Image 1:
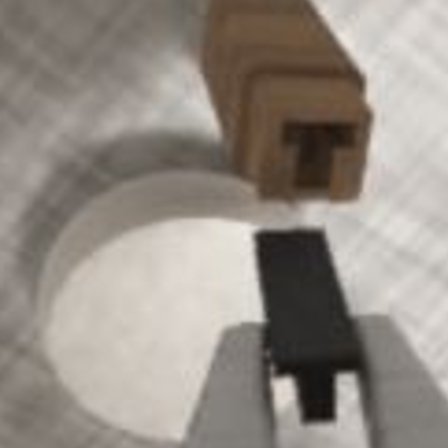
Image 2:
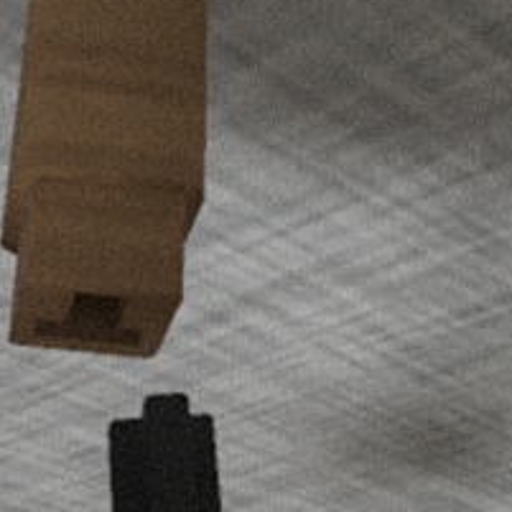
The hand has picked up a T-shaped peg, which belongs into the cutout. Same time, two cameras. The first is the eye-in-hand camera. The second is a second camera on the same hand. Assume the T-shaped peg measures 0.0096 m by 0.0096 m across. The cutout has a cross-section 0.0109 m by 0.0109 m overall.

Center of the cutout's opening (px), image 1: (316, 156)
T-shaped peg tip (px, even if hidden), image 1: (288, 257)
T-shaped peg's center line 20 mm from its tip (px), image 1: (305, 331)
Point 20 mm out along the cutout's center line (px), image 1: (351, 224)
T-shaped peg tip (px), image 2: (162, 407)
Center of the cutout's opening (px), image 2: (93, 320)
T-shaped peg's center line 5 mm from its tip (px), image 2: (166, 466)
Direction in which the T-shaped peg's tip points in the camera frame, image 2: [-0.09, -0.81, 0.58]
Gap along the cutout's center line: 12.3 mm
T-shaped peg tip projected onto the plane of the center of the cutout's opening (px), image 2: (166, 281)
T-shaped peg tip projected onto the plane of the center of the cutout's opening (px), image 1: (271, 214)
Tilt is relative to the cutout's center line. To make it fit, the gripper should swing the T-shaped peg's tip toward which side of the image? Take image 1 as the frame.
Left
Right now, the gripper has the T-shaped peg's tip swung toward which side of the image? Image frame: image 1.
Right
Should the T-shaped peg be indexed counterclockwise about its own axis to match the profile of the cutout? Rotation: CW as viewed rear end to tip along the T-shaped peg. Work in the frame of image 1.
No
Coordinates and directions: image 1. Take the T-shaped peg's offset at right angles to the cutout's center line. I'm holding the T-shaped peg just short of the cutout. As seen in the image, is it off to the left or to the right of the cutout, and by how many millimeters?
To the left, 9.4 mm
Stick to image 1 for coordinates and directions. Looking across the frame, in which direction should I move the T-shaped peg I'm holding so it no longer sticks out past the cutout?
To the right.
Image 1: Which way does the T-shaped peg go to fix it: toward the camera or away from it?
Toward the camera, 6.2 mm.
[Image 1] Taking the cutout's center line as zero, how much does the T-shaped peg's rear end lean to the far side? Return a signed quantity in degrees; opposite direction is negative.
-7
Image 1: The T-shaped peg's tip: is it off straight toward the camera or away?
Away, by 7°.
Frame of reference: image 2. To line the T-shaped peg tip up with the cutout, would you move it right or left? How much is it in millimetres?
6.9 mm left
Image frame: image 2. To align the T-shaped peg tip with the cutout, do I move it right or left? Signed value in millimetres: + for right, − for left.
-6.9
